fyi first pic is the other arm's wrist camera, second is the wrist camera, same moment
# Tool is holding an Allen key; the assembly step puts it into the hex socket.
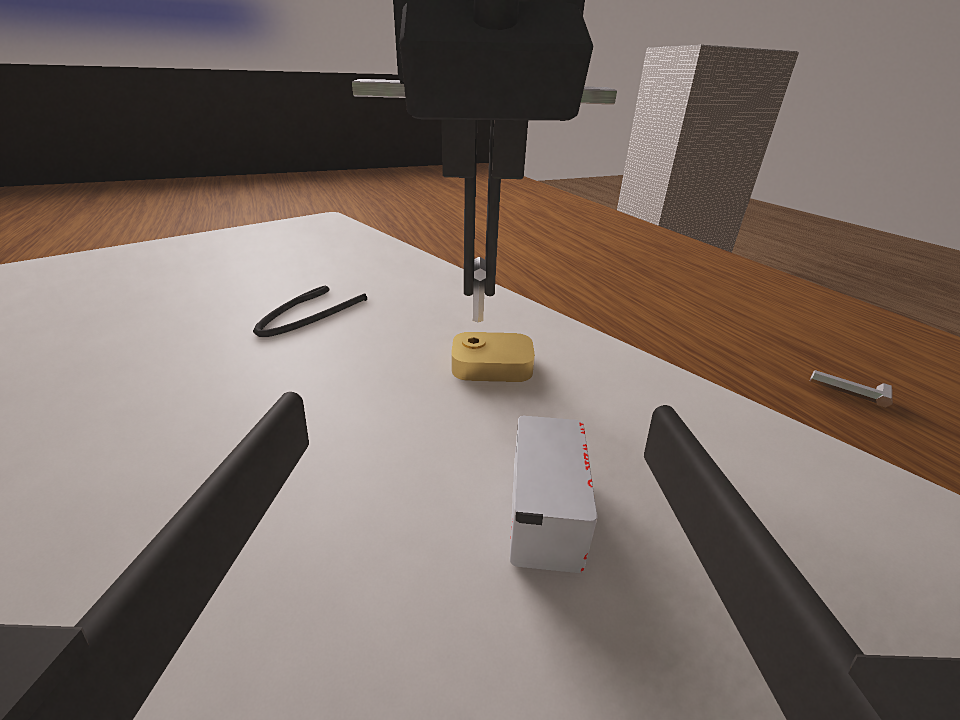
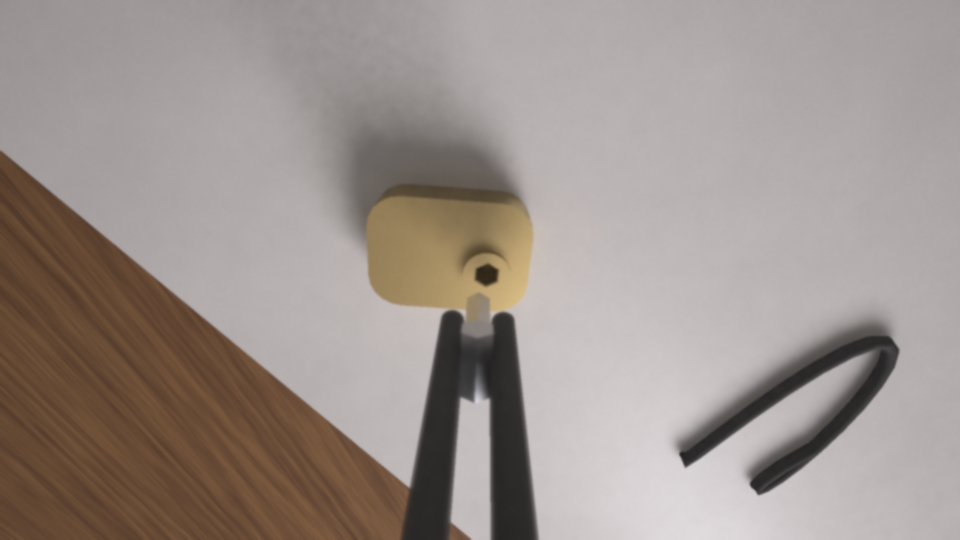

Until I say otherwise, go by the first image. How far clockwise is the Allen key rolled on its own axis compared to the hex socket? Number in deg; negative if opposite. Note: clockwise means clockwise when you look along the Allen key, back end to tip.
-2
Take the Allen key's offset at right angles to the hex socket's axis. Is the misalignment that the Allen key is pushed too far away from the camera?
Yes
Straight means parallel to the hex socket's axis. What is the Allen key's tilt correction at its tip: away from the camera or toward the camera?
The tip needs 3° toward the camera.
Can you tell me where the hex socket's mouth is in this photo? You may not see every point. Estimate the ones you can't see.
(473, 340)
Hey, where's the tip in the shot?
(477, 319)
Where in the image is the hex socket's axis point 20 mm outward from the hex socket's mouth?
(474, 312)
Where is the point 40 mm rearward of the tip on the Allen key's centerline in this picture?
(479, 260)
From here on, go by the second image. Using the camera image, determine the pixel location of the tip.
(478, 303)
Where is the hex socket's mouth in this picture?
(486, 275)
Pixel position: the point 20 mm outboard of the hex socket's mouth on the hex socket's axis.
(486, 306)
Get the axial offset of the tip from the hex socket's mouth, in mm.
13.8 mm
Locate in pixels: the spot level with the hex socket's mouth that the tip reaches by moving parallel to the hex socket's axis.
(478, 281)
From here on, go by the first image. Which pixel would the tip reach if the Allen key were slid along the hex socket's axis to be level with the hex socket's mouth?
(477, 338)
